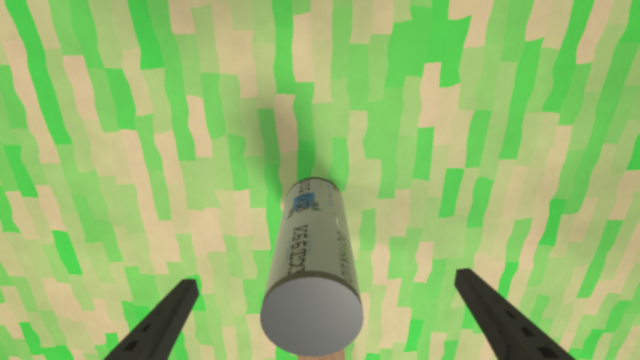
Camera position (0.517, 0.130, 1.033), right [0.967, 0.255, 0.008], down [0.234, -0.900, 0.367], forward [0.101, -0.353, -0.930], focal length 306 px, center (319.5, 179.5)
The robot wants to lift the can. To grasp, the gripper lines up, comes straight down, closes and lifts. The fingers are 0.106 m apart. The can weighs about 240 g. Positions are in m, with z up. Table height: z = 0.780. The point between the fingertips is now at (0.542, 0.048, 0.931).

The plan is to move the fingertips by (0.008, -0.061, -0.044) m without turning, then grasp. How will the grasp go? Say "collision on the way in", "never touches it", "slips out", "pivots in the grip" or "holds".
slips out

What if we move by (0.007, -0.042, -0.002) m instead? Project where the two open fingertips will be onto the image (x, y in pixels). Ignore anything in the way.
(205, 355) and (431, 347)

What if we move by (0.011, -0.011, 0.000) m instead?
(221, 312) and (467, 303)

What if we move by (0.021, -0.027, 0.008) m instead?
(234, 358) and (481, 349)

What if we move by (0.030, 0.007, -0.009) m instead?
(276, 274) and (515, 265)

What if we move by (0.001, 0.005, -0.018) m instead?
(216, 251) and (444, 242)

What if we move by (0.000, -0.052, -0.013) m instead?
(195, 347) and (402, 339)
